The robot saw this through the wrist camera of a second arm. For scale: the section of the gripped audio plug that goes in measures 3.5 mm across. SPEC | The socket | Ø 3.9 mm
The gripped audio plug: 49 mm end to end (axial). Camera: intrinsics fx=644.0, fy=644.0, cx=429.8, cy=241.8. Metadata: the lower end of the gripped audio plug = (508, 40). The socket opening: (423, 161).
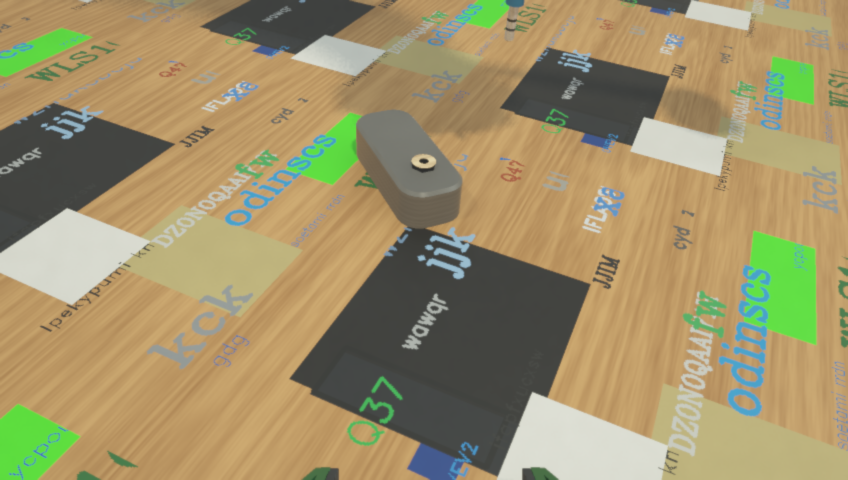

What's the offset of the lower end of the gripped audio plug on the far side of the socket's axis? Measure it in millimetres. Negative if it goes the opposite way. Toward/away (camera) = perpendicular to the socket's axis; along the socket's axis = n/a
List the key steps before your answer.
Tip at (508, 40), socket at (423, 161)
Gap along the axis ≈ 41.7 mm
Pushed straight in, it lands at (494, 136)
Its miss has a component of 31.3 px farther from the camera
Scale that way ≈ 1.36 px/mm
Offset = 31.3 / 1.36 = 23.0 mm
Final answer: 23.0

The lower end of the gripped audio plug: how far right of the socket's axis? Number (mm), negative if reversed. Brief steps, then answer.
Tip at (508, 40), socket at (423, 161)
Gap along the axis ≈ 41.7 mm
Pushed straight in, it lands at (494, 136)
Its miss has a component of 67.9 px right
Scale that way ≈ 2.5 px/mm
Offset = 67.9 / 2.5 = 27.2 mm
Final answer: 27.2

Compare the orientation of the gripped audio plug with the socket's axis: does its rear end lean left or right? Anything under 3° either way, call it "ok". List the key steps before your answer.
Tip at (508, 40)
10 mm back along its center line: (512, 14)
If it were straight, that would be at (512, 13)
The difference has a component of 0.4 px right
At about 2.78 px/mm, that's 0.4 / 2.78 = 0.1 mm
Its rear end leans asin(0.1 / 10) = 1° that way, so its tip points left
Final answer: ok

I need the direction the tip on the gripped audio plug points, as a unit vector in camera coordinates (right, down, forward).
[-0.07, 0.71, 0.70]

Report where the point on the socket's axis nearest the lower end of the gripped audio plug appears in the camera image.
(430, 60)

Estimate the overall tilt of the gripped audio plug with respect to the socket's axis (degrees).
3°
